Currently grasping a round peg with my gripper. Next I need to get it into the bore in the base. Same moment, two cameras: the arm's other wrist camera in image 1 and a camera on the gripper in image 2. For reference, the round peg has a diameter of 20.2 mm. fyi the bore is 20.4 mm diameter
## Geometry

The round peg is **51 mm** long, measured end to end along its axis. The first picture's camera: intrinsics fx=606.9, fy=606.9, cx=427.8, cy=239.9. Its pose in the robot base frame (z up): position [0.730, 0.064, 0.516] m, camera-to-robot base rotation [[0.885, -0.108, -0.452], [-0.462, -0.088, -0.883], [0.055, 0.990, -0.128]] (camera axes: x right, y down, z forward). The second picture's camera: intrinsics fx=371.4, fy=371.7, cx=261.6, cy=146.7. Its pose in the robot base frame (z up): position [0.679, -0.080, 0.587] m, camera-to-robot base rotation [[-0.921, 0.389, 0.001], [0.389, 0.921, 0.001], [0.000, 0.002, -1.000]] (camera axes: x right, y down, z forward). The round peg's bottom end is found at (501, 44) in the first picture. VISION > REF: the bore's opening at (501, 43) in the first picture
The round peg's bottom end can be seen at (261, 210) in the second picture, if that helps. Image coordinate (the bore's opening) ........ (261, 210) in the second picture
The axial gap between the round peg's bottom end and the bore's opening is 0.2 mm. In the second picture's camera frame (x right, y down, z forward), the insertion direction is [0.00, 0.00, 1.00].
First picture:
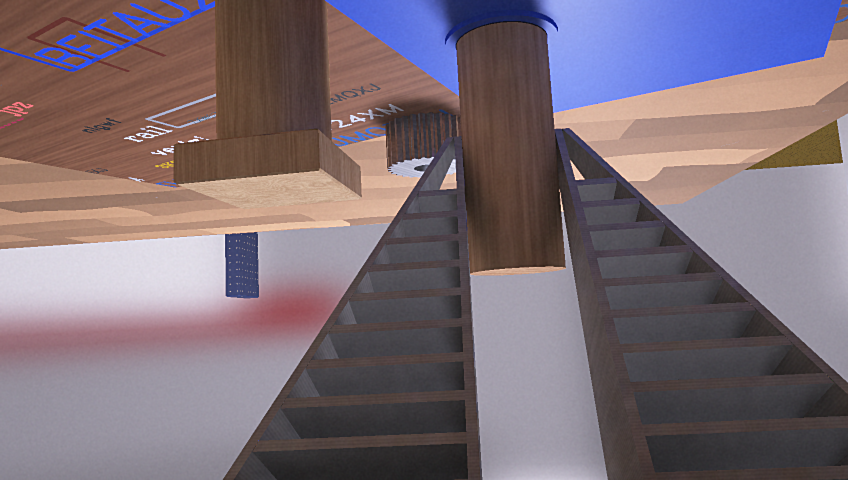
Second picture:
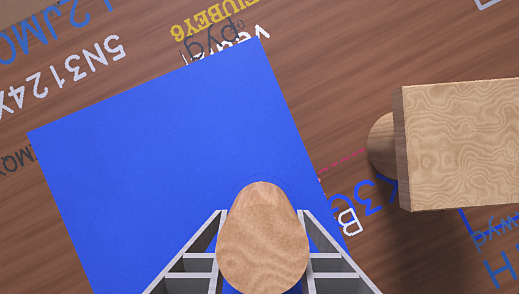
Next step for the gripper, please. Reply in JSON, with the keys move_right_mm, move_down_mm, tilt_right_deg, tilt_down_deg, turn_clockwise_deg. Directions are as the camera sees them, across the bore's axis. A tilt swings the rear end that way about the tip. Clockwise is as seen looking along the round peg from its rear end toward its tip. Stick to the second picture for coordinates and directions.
{"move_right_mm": 0.0, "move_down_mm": 0.1, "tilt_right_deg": 0, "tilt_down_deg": 0, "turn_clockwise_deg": 0}
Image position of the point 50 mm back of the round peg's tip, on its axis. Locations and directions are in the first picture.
(517, 267)
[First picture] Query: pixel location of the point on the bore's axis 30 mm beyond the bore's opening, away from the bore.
(510, 174)
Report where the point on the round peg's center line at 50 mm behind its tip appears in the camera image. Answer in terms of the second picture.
(262, 249)
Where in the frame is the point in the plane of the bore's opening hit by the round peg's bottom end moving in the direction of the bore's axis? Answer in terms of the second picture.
(261, 209)
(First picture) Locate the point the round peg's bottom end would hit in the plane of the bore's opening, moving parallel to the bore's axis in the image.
(501, 43)
